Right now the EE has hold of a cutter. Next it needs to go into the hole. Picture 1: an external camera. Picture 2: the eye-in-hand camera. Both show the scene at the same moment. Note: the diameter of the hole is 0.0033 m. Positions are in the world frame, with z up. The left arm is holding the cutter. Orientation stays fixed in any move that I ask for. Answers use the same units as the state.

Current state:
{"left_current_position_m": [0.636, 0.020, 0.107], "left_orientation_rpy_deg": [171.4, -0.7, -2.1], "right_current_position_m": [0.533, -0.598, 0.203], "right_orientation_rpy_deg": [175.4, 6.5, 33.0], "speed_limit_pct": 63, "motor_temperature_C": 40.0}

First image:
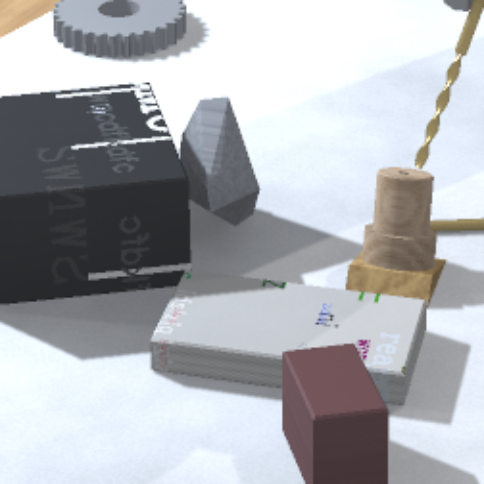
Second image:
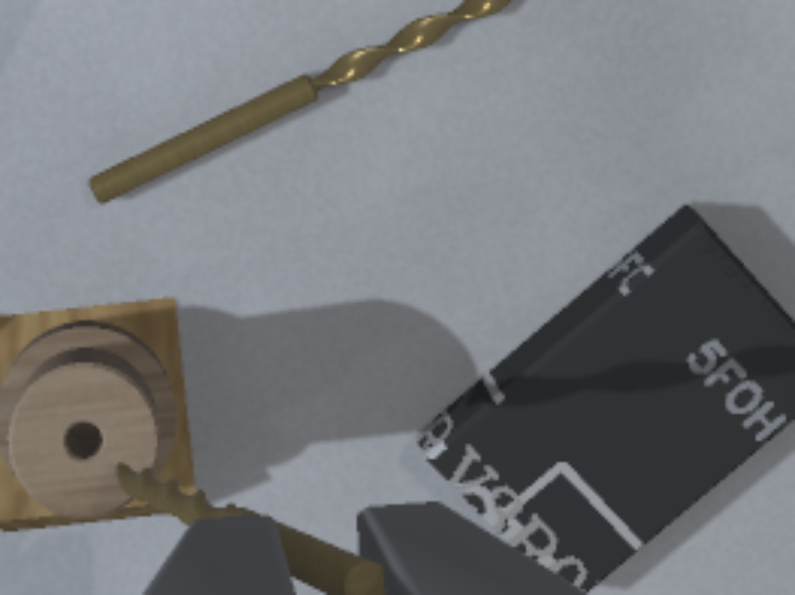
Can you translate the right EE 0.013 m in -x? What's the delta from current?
[-0.013, 0.000, 0.000]
